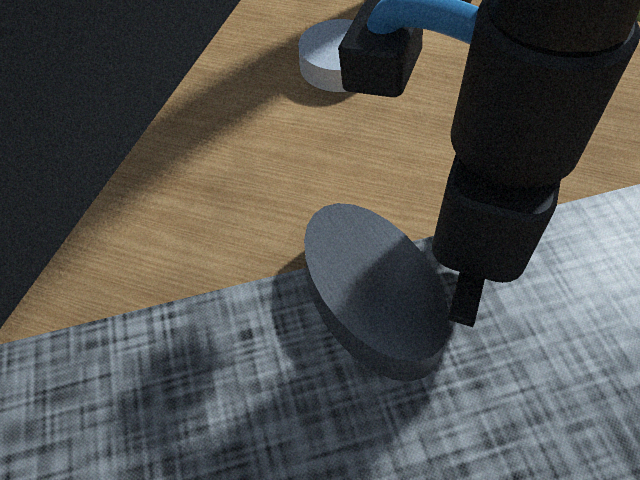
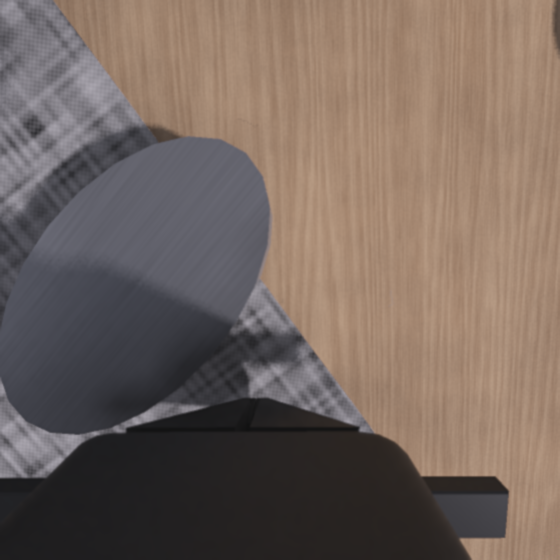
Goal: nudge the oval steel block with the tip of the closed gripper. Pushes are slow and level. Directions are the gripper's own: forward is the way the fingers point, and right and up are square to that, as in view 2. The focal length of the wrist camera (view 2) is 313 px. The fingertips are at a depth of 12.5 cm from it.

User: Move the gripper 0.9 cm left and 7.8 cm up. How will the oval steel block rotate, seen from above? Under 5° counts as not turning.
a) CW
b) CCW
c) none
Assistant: b
